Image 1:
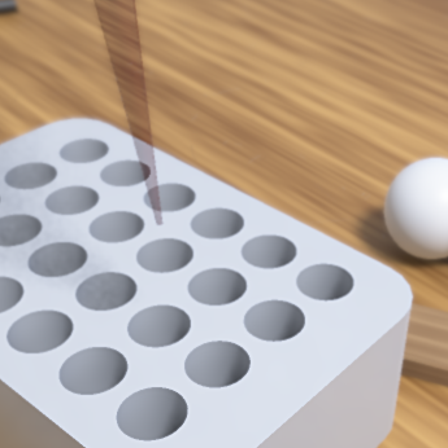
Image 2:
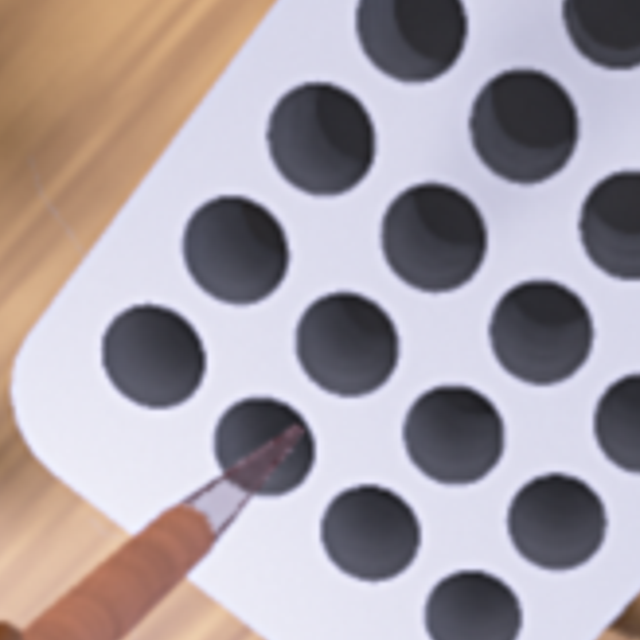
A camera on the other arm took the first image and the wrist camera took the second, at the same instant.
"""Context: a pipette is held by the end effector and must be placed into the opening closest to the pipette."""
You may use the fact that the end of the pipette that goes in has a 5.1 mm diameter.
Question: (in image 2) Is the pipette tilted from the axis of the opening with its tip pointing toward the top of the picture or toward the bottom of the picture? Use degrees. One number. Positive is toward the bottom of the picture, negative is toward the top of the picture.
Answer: 0

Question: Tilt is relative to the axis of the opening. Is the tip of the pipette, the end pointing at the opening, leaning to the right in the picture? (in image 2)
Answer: Yes

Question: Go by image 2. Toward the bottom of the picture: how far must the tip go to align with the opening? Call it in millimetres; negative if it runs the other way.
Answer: -4

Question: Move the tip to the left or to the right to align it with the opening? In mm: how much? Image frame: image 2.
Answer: Right, 2 mm

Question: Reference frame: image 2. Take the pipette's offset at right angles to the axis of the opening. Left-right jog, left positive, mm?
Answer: -2 mm
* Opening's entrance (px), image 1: (159,325)
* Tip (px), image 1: (159,223)
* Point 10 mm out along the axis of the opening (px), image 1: (151,285)
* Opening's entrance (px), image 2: (347,345)
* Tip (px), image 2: (298,430)
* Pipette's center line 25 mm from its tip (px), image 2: (228,494)
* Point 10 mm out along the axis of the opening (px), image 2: (335,363)
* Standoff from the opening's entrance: 25 mm
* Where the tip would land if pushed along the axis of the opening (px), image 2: (332,379)
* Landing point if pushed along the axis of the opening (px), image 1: (178,332)

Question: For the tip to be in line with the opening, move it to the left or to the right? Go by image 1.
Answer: Left

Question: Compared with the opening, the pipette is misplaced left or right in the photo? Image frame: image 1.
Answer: Right
